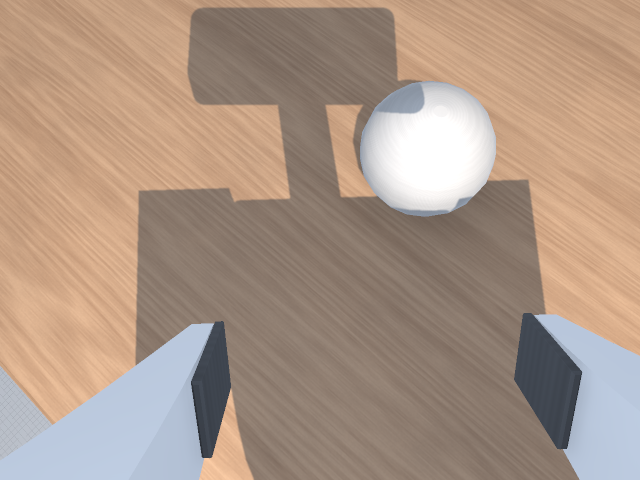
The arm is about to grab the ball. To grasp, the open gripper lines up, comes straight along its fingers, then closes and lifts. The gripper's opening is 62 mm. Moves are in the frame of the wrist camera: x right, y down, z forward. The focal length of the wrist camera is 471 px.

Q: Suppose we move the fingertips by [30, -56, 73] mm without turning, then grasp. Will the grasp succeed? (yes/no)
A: yes

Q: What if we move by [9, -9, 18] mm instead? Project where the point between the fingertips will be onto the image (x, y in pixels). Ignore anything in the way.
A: [401, 298]
